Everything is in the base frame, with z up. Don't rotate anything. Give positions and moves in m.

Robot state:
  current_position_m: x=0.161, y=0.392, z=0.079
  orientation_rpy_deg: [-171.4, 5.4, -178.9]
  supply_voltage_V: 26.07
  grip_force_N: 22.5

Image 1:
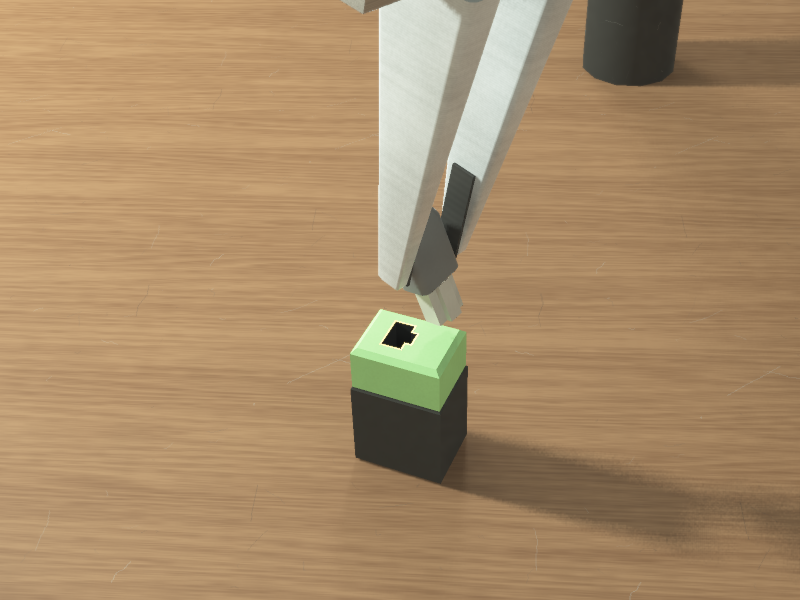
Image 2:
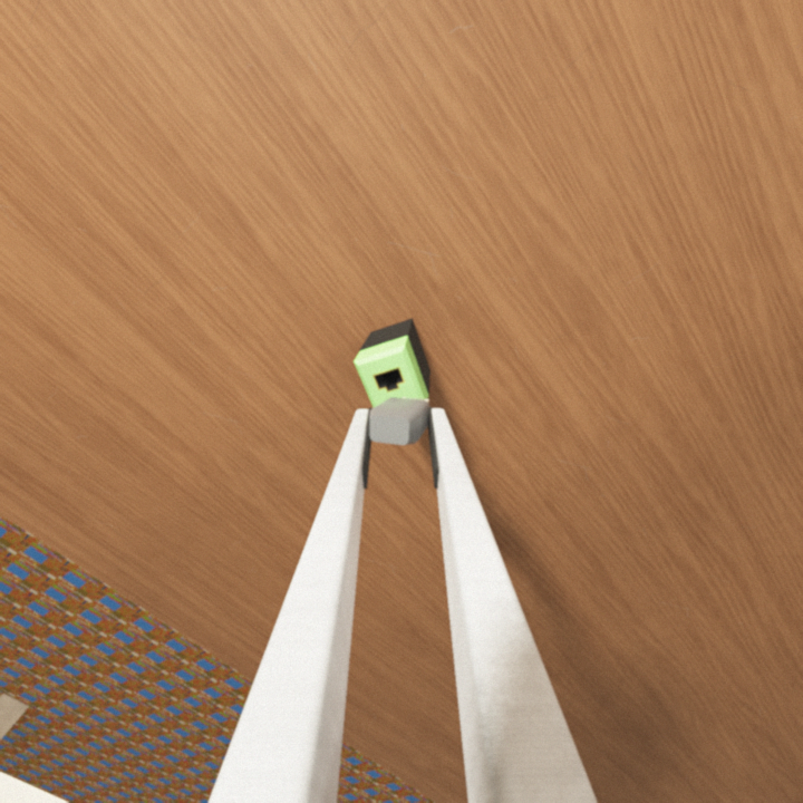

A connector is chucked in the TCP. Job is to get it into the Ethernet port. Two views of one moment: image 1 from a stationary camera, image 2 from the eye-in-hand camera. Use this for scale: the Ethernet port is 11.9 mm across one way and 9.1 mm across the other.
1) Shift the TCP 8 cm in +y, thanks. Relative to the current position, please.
x=0.000, y=0.080, z=0.000
